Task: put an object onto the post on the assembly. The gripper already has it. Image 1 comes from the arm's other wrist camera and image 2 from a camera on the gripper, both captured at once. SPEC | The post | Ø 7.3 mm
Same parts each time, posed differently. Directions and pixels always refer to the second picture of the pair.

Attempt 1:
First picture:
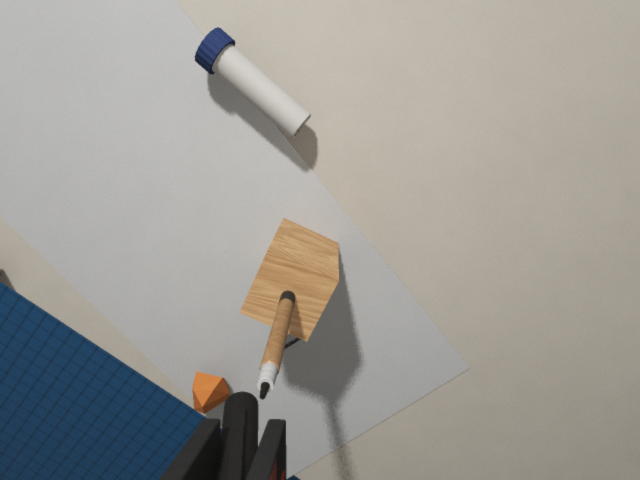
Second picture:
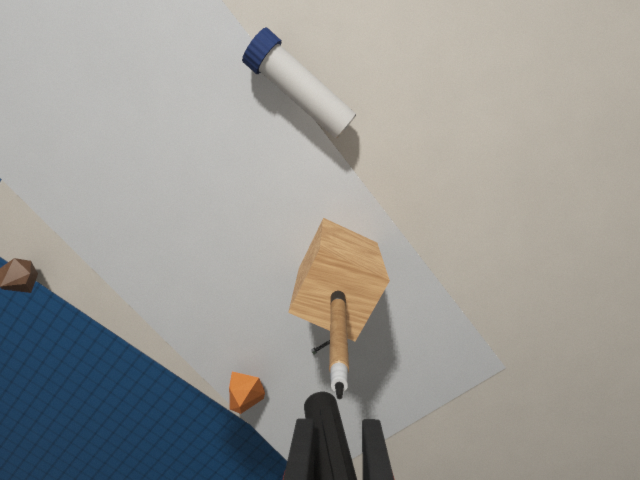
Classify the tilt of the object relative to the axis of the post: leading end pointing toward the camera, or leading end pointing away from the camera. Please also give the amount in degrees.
toward, 1°
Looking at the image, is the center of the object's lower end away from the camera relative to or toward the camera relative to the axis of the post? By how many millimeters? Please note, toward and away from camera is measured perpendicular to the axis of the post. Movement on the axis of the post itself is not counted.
0 mm
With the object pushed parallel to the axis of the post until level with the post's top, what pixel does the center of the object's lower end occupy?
[320, 397]

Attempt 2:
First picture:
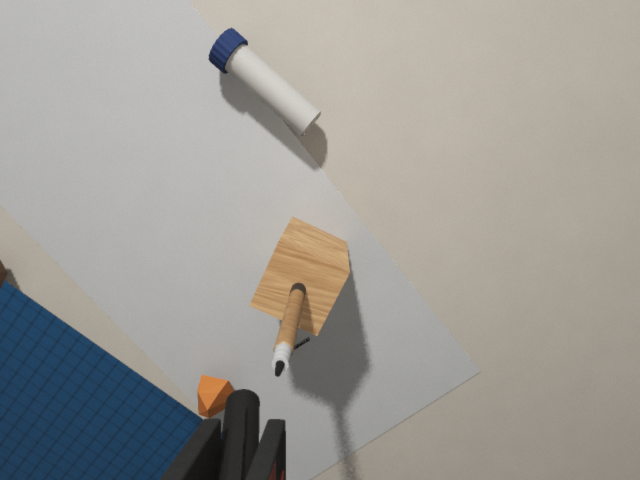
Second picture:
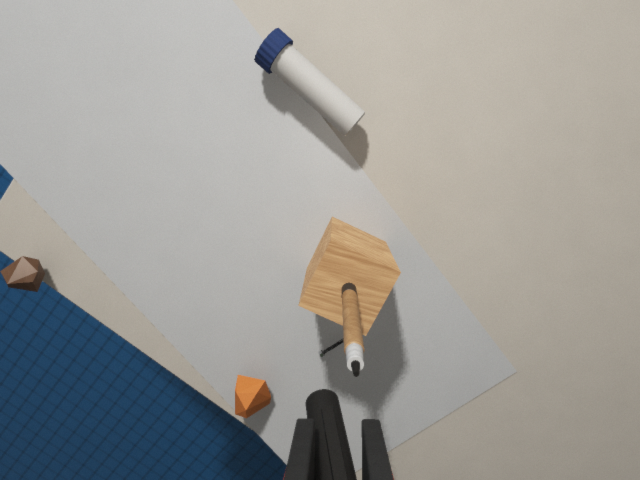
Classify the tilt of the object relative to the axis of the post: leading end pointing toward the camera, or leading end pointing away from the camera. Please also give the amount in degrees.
toward, 8°
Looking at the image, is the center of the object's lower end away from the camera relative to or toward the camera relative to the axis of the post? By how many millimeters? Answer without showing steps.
away, 9 mm
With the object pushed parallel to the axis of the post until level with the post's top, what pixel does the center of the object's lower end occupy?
[322, 395]
